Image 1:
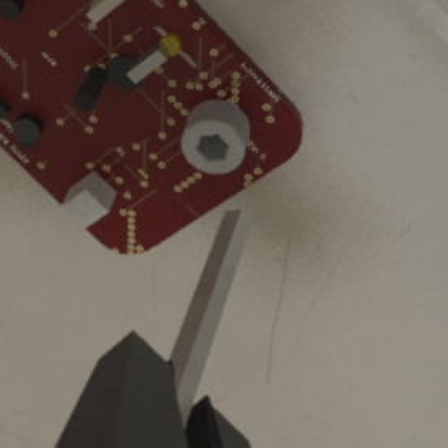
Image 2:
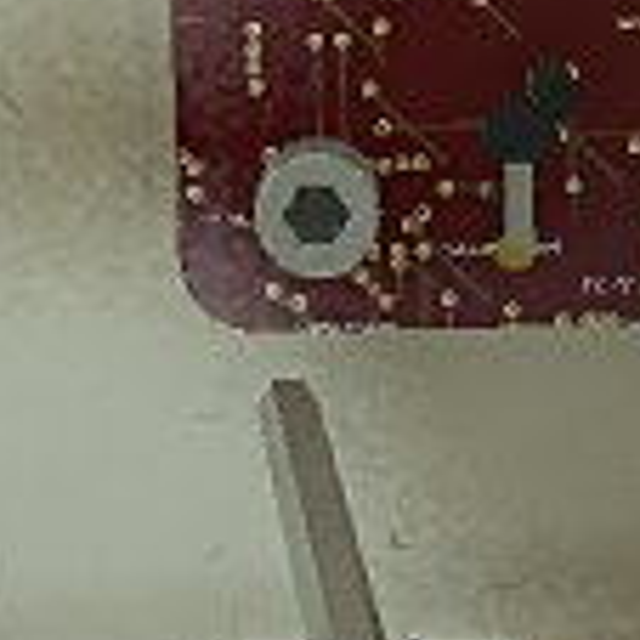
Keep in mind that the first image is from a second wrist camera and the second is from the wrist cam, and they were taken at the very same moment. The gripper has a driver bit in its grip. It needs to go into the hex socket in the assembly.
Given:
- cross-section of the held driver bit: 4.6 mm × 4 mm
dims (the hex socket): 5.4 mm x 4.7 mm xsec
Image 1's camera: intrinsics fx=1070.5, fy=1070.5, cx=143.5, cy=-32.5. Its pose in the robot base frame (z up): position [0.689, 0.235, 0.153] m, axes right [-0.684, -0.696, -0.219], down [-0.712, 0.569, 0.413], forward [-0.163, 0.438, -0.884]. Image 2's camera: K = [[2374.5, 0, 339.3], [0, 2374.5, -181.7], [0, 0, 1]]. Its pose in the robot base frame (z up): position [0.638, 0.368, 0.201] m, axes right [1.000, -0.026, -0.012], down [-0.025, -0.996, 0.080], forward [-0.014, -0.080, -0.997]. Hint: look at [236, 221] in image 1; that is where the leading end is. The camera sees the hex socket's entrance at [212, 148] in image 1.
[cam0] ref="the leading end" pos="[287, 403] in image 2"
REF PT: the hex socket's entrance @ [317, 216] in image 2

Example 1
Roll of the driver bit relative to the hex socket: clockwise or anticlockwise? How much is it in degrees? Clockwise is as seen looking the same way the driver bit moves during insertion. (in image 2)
0 degrees
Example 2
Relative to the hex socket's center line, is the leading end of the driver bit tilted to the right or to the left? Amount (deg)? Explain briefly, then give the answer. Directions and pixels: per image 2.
Leading end at [287, 403]
30 mm back along its center line: [335, 598]
If it were straight, that would be at [270, 566]
The difference has a component of 68.5 px to the right
At about 16.62 px/mm, that's 68.5 / 16.62 = 4.1 mm
Its back end leans asin(4.1 / 30) = 8° that way, so its leading end points to the left
So: Left, 8 degrees
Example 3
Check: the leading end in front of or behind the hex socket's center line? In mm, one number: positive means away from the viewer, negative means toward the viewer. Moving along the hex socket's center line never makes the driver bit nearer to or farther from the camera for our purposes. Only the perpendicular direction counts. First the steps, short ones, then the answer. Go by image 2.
Image 2: leading end at [287, 403], hex socket at [317, 216]
Image 1: leading end at [236, 221], hex socket at [212, 148]
Let g be the gap along the axis, d the offset away from image 2's camera, and s the offset to the right in image 2
s ≈ -1.0 mm
In image 2 it looks 13.5 mm out along the axis: 0.24 g + 0.97 d + 0.01 s = 13.5
In image 1 it looks 8.7 mm out along the axis: 0.58 g - 0.62 d - 0.53 s = 8.7
Solving: g = 22.9 mm, d = 8.3 mm
So: +8.3
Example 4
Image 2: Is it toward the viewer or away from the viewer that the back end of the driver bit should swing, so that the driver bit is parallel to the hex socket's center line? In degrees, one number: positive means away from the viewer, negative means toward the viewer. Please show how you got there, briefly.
If it were straight, the driver bit would be seen about 19° from end-on
It's seen about 23° from end-on
Its back end leans 23 - 19 = 4° away from the viewer, so its leading end points toward the viewer
So: -4
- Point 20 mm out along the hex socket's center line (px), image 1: [190, 225]
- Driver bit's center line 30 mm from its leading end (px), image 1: [190, 352]
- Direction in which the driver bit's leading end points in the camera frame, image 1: [0.25, -0.27, 0.93]
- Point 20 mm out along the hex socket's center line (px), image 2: [311, 284]
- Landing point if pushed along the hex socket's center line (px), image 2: [296, 312]
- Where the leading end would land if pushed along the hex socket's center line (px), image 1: [257, 131]
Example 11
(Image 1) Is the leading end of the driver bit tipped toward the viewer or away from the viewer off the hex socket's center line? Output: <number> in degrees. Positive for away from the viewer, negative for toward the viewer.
+8
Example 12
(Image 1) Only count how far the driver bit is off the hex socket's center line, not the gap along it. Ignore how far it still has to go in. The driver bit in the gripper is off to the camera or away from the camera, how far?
To the camera, 5.4 mm.
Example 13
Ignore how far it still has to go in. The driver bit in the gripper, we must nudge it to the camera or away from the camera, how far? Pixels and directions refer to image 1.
Away from the camera, 5.4 mm.
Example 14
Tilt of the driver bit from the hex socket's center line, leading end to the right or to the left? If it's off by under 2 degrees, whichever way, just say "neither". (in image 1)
Right
